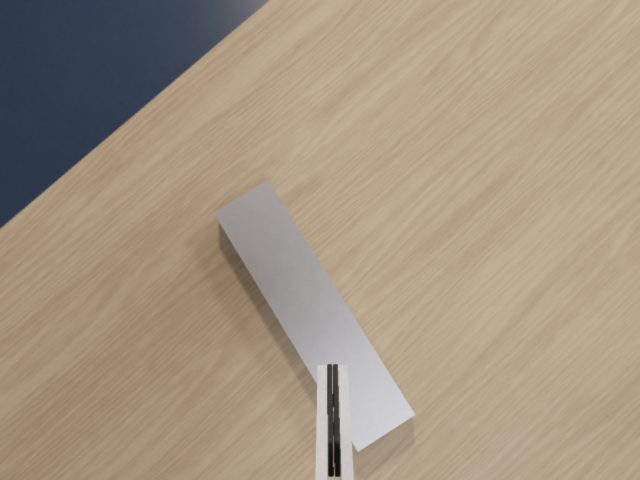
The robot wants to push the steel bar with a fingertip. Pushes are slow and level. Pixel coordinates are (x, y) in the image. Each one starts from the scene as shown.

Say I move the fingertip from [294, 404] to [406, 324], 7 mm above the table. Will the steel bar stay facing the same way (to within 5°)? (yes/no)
no

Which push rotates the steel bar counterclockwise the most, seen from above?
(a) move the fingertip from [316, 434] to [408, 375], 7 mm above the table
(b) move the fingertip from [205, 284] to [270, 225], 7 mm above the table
(a)

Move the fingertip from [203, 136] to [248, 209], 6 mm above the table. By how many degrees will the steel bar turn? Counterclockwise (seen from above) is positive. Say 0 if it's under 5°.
0
